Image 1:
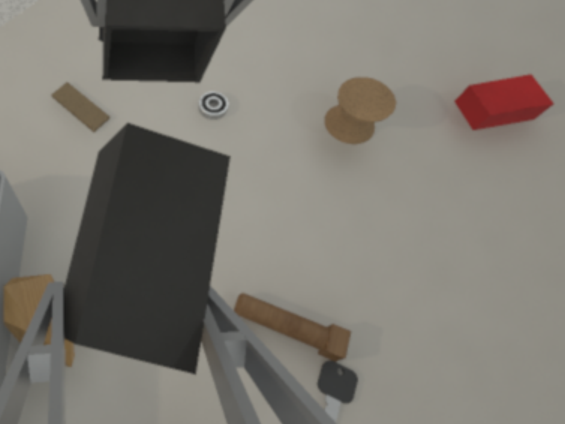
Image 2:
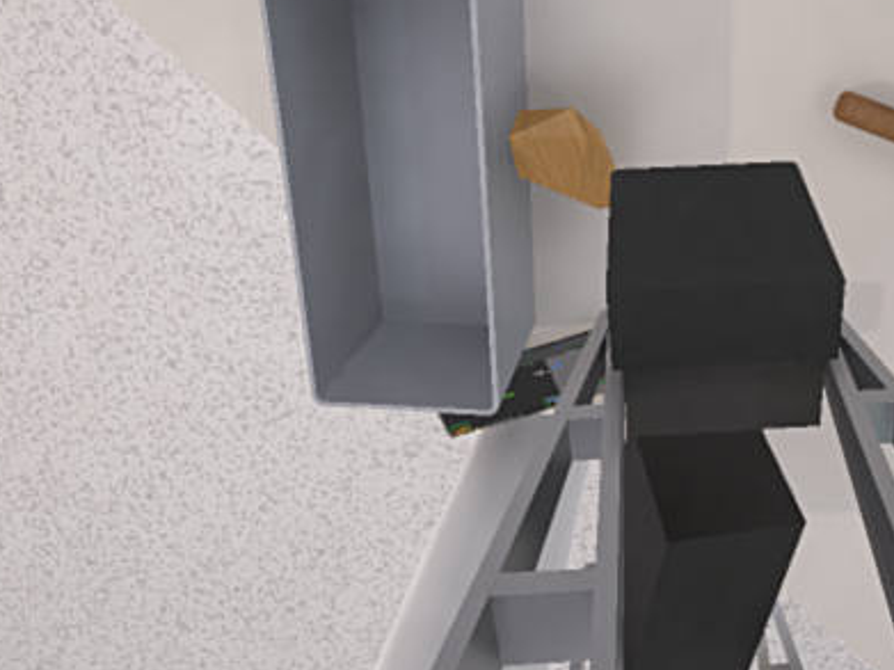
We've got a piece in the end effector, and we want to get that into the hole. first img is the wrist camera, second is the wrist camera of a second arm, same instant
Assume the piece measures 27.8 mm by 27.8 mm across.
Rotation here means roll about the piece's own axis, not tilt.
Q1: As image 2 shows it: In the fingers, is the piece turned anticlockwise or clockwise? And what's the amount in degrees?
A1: Anticlockwise, 14 deg
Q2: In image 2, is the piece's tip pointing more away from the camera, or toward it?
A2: Toward
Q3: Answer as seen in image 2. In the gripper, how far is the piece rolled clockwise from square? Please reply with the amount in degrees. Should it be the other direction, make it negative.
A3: -14
